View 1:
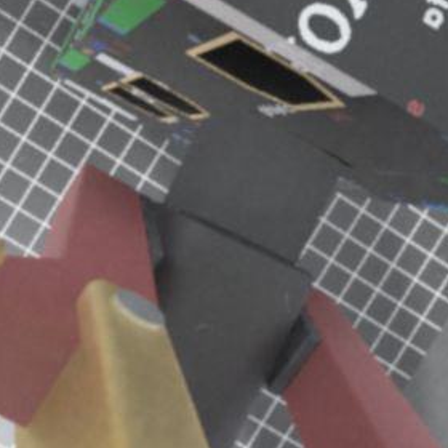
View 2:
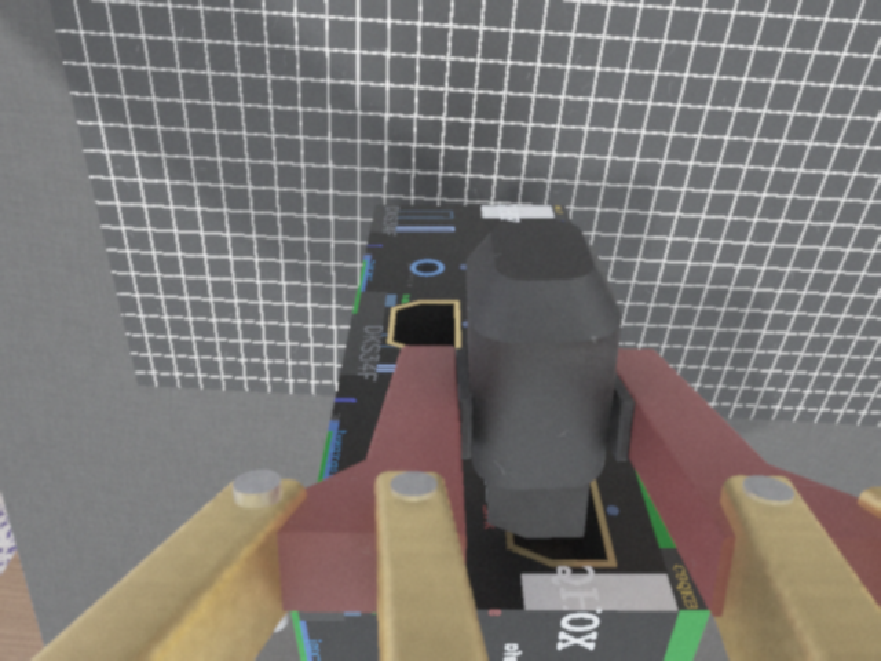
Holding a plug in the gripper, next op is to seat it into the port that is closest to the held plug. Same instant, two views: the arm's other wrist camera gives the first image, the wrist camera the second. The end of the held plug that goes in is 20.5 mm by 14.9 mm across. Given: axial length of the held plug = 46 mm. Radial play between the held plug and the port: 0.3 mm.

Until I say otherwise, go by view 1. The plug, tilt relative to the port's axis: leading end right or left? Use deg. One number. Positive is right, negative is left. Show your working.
Leading end at [274, 137]
30 mm back along its center line: [175, 341]
If it were straight, that would be at [167, 337]
The difference has a component of 9.1 px right
At about 7.61 px/mm, that's 9.1 / 7.61 = 1.2 mm
Its rear end leans asin(1.2 / 30) = 2° that way, so its leading end points left
=> -2
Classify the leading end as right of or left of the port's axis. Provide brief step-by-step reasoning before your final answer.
Leading end at [274, 137], port at [263, 75]
Gap along the axis ≈ 6.7 mm
Pushed straight in, it lands at [297, 92]
Its miss has a component of 38.2 px right
Scale that way ≈ 7.62 px/mm
Offset = 38.2 / 7.62 = 5.0 mm
=> Right
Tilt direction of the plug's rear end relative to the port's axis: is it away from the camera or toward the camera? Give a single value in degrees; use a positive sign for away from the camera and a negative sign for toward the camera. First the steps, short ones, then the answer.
Leading end at [274, 137]
30 mm back along its center line: [175, 341]
If it were straight, that would be at [167, 337]
The difference has a component of 0.3 px away from the camera
At about 0.94 px/mm, that's 0.3 / 0.94 = 0.3 mm
Its rear end leans asin(0.3 / 30) = 1° that way, so its leading end points toward the camera
=> 1
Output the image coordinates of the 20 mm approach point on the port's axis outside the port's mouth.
[193, 209]
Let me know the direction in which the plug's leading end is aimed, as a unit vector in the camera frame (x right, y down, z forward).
[0.43, -0.90, -0.02]
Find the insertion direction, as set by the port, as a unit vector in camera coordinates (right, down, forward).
[0.47, -0.88, -0.02]
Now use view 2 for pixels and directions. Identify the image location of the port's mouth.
[553, 511]
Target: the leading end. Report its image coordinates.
[529, 490]
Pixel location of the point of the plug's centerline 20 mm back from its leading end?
[533, 400]
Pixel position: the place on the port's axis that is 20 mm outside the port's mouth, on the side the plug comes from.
[564, 427]
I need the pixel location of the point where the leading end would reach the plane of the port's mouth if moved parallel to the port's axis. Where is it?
[527, 516]
